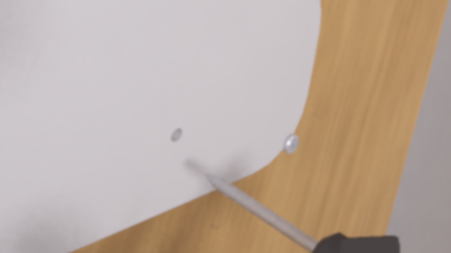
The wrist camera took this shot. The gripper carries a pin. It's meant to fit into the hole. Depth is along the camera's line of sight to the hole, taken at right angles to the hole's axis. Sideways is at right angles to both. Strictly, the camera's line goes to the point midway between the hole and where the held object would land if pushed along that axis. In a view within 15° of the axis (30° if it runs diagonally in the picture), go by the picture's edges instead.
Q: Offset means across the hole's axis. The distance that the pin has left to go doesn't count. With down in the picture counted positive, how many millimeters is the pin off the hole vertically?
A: 4.7 mm
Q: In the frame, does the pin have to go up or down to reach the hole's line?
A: It has to go up in the frame.
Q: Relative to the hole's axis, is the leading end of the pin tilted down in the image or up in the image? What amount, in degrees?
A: up, 7°
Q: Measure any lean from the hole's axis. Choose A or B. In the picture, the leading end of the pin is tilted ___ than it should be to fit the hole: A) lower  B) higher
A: B
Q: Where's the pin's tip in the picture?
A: (205, 174)
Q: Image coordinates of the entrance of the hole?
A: (176, 135)
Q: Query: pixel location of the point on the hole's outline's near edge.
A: (172, 133)
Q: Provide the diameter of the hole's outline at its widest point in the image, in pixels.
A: 15 px
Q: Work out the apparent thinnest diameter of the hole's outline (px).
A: 9 px
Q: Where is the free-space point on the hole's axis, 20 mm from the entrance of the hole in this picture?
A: (246, 165)
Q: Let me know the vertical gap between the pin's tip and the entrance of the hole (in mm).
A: 11.6 mm
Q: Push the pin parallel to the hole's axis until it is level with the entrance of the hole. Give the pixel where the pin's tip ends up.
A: (165, 155)
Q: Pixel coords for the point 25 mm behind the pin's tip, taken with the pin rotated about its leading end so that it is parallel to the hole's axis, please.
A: (302, 219)
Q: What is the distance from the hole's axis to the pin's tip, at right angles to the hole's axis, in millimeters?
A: 4.7 mm
